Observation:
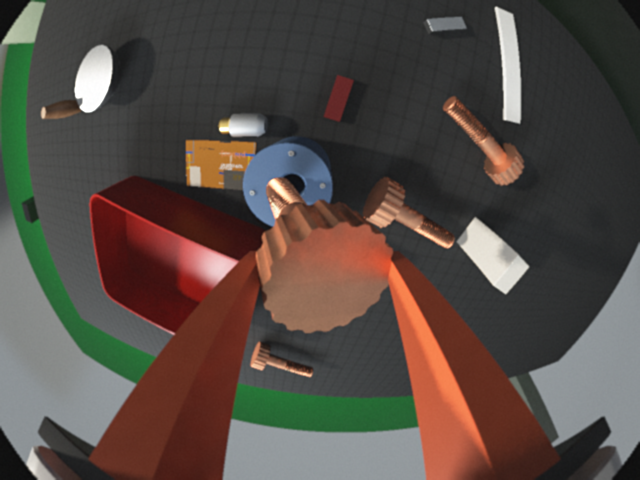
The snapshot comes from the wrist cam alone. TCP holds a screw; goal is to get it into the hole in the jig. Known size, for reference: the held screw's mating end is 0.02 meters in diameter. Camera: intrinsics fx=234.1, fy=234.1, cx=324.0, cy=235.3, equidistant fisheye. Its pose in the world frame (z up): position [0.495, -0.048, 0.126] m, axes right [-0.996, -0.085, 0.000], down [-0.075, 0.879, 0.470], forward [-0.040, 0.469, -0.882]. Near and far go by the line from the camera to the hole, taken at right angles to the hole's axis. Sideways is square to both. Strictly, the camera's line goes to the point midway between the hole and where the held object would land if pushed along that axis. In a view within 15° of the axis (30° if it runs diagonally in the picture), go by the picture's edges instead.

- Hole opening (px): (292, 186)
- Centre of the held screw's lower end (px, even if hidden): (278, 189)
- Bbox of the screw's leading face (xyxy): [266, 177, 290, 201]
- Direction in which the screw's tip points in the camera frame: [-0.34, -0.47, 0.82]

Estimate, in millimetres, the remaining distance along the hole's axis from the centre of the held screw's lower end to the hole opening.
Hard to tell from this far: probably 4 to 23 mm. A closer look would help.
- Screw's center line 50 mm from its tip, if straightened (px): (262, 216)
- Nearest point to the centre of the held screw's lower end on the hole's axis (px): (290, 190)
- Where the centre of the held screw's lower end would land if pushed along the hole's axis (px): (281, 185)

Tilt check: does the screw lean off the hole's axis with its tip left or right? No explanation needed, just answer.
Left

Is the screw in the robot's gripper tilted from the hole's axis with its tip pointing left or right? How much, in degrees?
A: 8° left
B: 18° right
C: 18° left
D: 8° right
C

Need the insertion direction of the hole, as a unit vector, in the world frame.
[0.00, 0.00, -1.00]

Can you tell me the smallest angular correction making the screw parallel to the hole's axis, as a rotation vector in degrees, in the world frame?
[0, 20, 0]

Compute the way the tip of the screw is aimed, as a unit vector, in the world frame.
[0.34, 0.00, -0.94]

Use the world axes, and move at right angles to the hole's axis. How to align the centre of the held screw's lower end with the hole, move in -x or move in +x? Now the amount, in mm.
-x, 8.5 mm
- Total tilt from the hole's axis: 20°
